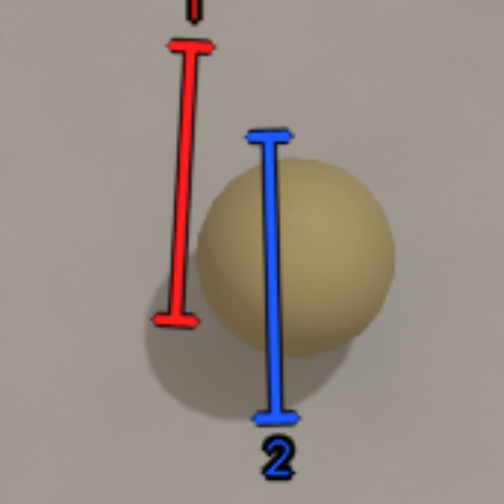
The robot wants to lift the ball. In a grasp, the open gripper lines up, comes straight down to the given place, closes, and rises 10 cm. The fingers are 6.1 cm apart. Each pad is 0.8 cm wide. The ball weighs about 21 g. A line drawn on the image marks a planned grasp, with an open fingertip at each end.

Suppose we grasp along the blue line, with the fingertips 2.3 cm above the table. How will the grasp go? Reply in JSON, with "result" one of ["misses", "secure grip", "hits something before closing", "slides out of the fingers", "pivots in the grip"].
{"result": "secure grip"}
